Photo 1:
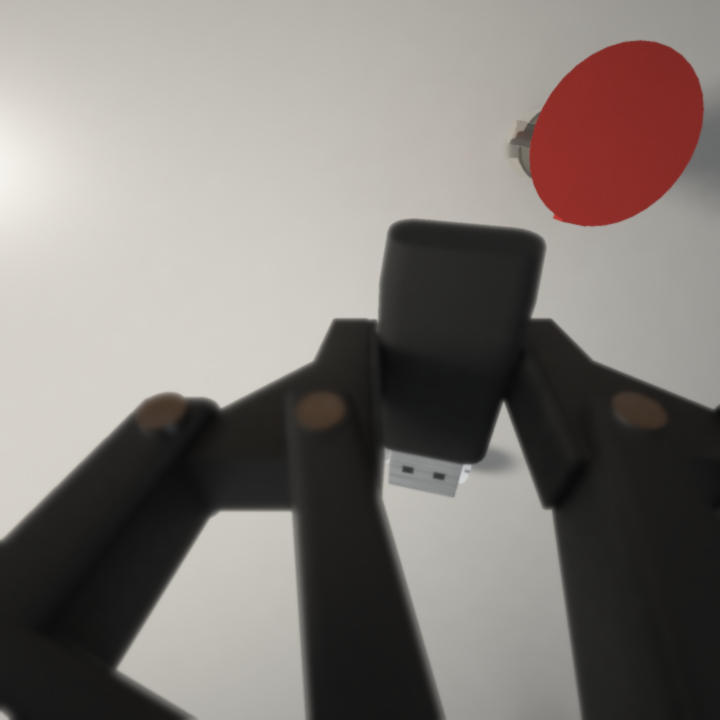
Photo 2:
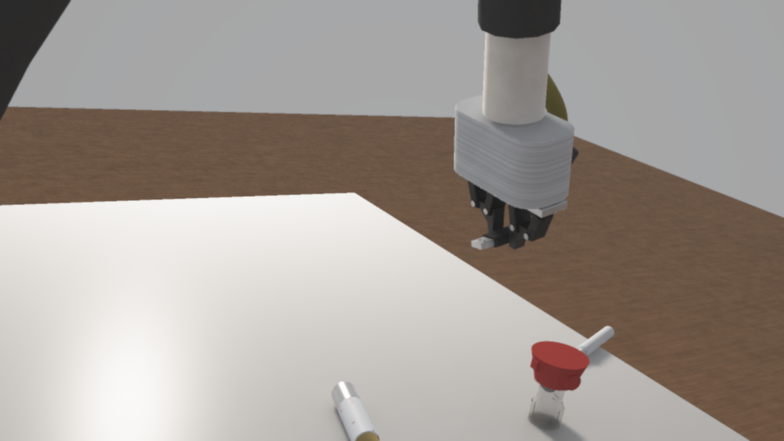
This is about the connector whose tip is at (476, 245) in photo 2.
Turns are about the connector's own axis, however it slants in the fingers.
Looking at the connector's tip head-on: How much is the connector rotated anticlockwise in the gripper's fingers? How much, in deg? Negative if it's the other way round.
14
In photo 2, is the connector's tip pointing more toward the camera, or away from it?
Toward
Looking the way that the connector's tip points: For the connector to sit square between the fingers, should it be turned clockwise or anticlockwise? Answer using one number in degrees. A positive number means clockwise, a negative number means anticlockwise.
-14
